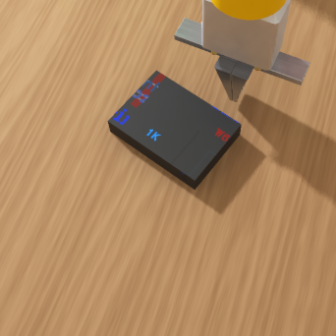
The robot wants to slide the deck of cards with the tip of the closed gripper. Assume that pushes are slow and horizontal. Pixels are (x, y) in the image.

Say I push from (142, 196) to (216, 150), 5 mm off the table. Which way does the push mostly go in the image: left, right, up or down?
right

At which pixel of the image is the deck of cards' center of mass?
(174, 127)

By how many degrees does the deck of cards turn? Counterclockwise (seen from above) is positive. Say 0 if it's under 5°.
44
